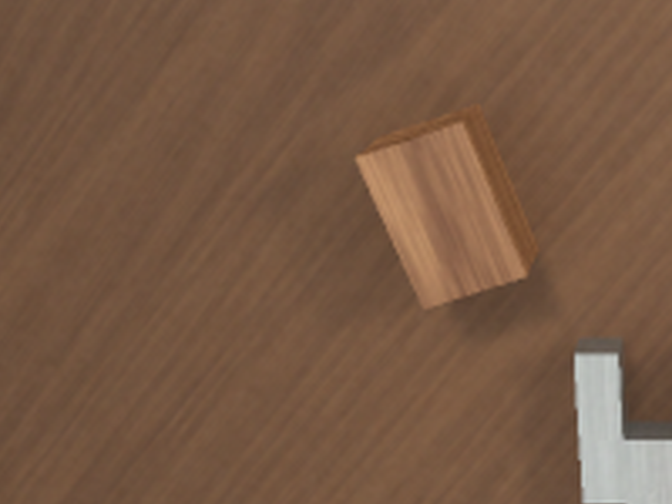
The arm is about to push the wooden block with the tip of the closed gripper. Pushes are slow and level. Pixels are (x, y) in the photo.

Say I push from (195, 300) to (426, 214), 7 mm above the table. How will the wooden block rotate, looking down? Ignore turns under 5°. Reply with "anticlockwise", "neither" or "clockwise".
neither
